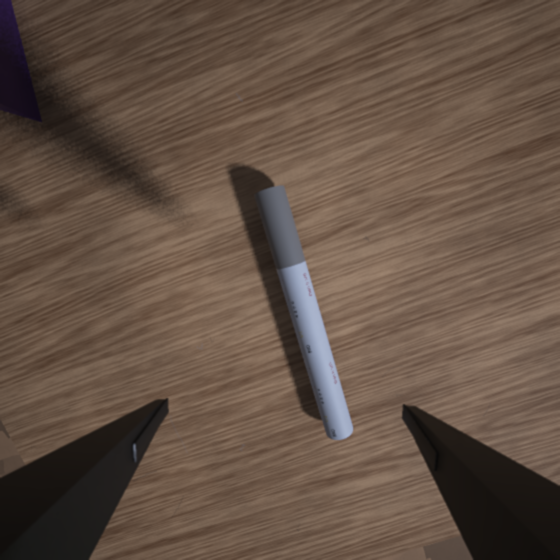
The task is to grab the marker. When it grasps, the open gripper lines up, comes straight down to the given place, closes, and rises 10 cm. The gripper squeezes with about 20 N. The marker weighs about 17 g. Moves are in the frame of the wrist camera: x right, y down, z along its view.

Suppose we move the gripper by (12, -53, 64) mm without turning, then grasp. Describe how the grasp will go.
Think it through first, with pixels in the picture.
Open fingertips: (234, 258) and (376, 260)
Their height above the table: 6 mm
Way in: clear.
The fingers overlap it by 10 mm from their tips.
Width at the pads: 16 mm
Once gripped, the pads press on it about 10° from head-on.
Weight: about 17 g
Center of mass: (306, 316), 32 mm horizontally from the middle of where it's gripped
The pads can hold that.
Answer: It's held firmly, and lifts cleanly.
